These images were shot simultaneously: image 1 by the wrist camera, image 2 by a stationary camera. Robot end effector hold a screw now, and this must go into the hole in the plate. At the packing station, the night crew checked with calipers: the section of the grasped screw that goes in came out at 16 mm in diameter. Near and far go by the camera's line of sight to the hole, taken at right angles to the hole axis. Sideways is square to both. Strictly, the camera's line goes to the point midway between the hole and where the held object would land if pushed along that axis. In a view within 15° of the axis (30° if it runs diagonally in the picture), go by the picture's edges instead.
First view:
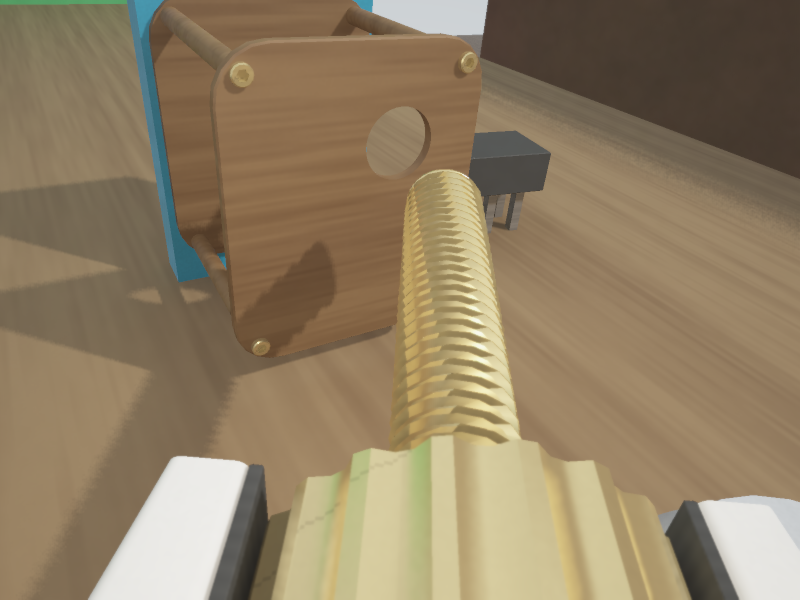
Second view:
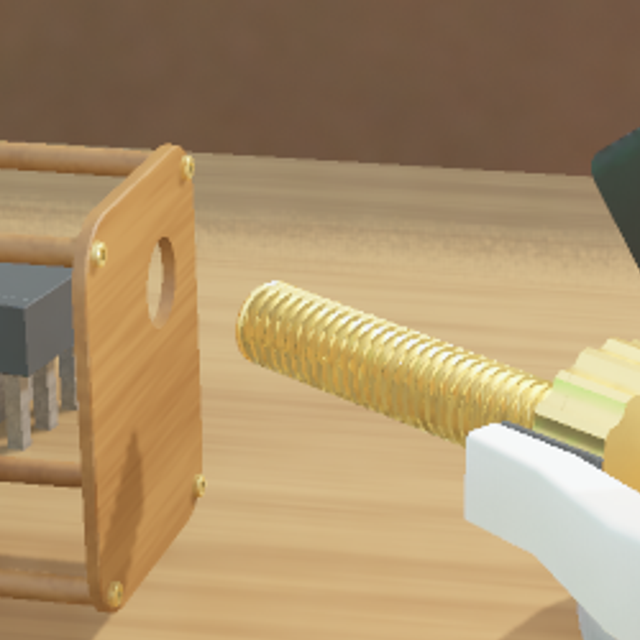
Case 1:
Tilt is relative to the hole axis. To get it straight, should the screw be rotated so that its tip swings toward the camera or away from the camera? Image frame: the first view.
Toward the camera
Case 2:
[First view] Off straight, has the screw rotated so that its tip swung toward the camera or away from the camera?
Away from the camera
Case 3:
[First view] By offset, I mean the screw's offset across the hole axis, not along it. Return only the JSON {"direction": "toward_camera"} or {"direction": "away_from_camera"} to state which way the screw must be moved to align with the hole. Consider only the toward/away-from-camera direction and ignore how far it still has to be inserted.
{"direction": "toward_camera"}
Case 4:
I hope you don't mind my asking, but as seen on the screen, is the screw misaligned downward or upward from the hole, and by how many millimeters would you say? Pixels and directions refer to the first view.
Downward, 4.8 mm
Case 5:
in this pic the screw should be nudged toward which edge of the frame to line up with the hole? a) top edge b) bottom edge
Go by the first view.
a
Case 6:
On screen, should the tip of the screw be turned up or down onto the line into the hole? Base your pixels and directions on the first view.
down
